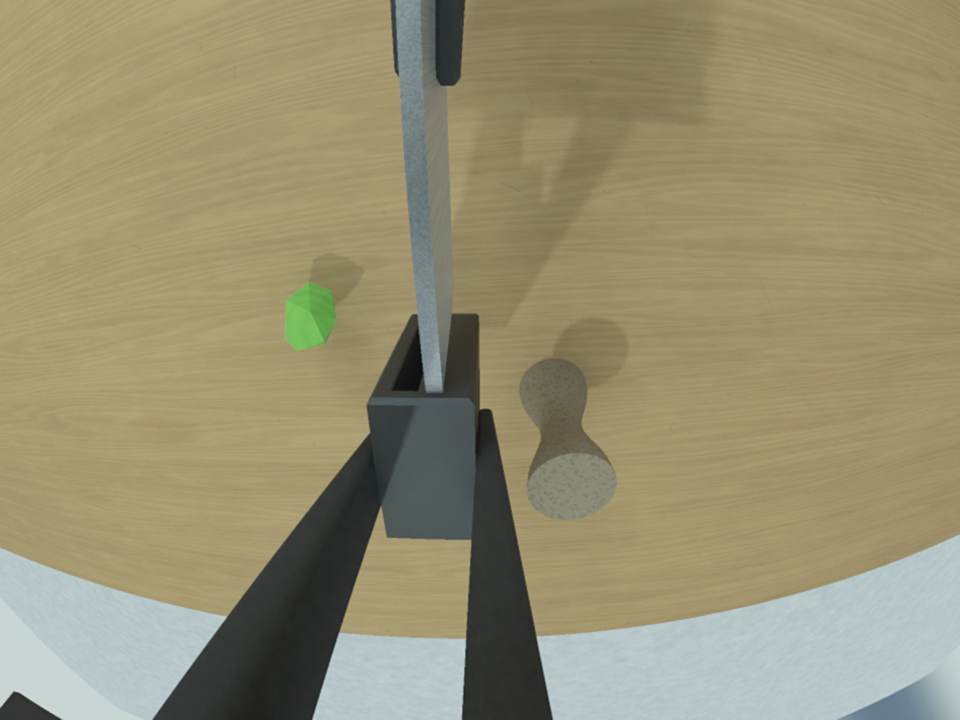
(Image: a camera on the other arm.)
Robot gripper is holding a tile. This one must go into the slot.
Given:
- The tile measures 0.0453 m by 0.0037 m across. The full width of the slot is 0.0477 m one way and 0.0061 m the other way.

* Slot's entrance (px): (418,351)
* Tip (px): (442,334)
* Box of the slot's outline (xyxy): [391, 324, 438, 390]
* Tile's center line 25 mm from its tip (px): (436,246)
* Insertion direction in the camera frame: [0.01, 0.92, 0.38]
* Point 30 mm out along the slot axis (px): (412,241)
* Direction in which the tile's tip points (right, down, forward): [0.00, 0.79, 0.62]
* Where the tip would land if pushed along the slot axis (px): (443,356)
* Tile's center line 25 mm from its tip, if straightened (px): (438,238)

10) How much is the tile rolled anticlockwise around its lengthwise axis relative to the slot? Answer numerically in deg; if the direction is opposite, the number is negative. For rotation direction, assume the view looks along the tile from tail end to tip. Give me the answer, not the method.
0

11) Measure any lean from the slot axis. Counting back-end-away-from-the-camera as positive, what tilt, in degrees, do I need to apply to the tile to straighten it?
16 degrees

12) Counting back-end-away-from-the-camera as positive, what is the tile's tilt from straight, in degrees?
-16 degrees

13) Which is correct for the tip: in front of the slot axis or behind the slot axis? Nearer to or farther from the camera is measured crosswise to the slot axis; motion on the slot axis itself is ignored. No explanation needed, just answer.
In front

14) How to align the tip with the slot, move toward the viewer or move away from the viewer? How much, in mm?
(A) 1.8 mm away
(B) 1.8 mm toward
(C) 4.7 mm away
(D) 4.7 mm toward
C
